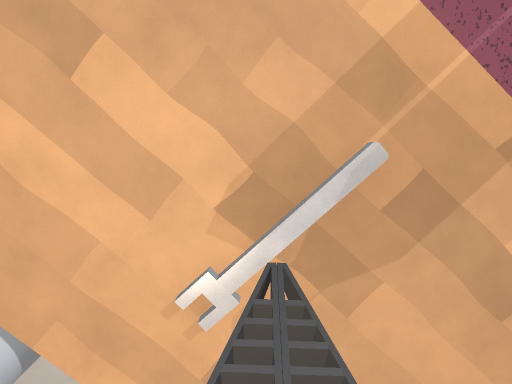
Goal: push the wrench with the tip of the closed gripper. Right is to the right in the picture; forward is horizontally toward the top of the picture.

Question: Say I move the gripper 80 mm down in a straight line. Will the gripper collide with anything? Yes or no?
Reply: Yes
